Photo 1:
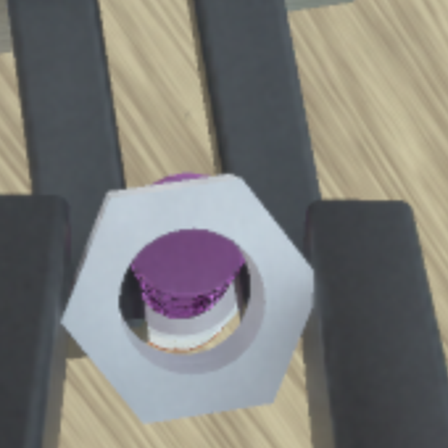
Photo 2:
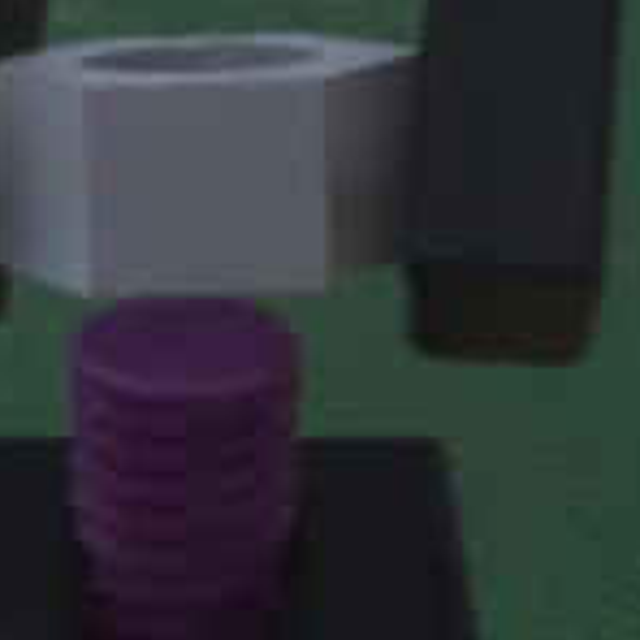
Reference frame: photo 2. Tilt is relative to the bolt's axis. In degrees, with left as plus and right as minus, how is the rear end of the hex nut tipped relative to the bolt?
+2°

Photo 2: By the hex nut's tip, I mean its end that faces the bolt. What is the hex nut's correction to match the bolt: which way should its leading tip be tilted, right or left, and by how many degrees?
Left, 2 degrees

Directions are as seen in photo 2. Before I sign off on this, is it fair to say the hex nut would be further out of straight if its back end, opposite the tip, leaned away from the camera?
Yes

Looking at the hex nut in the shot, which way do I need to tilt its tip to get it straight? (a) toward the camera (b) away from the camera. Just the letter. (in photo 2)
b

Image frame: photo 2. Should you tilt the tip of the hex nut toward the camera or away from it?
away

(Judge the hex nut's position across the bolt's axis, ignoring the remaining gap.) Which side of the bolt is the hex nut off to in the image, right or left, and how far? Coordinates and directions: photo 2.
Right, 1.0 mm

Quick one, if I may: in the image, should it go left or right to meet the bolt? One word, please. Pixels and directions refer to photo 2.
left

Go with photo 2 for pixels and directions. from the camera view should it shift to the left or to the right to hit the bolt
to the left

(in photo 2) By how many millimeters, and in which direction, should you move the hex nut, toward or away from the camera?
5.0 mm toward the camera

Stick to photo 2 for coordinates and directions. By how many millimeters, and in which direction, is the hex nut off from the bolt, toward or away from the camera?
5.0 mm away from the camera
